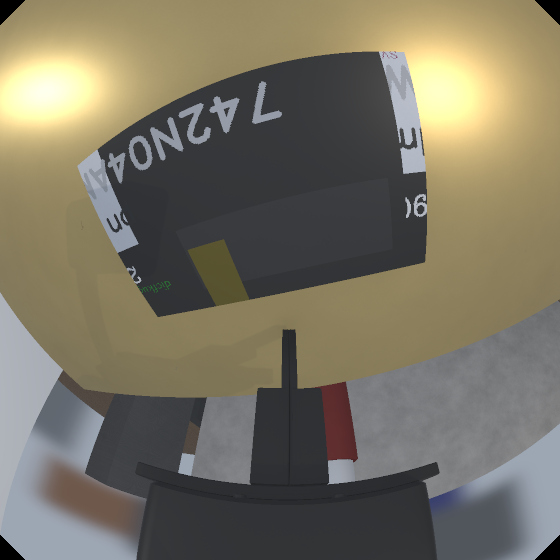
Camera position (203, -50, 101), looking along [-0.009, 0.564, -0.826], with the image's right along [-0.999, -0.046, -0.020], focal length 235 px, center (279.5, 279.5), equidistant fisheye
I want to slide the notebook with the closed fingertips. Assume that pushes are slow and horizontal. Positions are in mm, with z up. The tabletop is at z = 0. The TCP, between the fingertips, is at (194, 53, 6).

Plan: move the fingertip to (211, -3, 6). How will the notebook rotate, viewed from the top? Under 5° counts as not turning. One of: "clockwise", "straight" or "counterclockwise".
straight

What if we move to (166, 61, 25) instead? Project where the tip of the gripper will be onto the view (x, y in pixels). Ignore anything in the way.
(337, 368)
